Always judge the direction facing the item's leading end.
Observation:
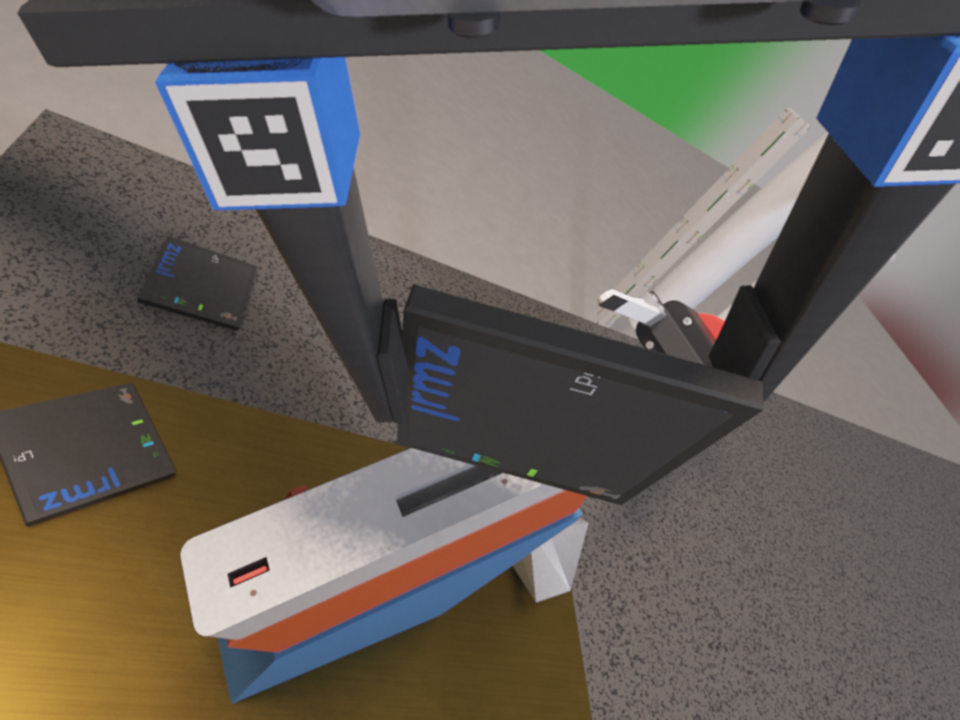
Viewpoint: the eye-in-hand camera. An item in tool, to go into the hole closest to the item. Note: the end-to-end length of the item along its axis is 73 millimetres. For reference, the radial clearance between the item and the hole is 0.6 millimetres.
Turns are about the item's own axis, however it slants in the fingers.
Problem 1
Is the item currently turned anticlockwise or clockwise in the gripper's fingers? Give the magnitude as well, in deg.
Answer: 15.0° anticlockwise
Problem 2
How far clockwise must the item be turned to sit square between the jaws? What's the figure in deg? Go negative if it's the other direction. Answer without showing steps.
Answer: 15.0
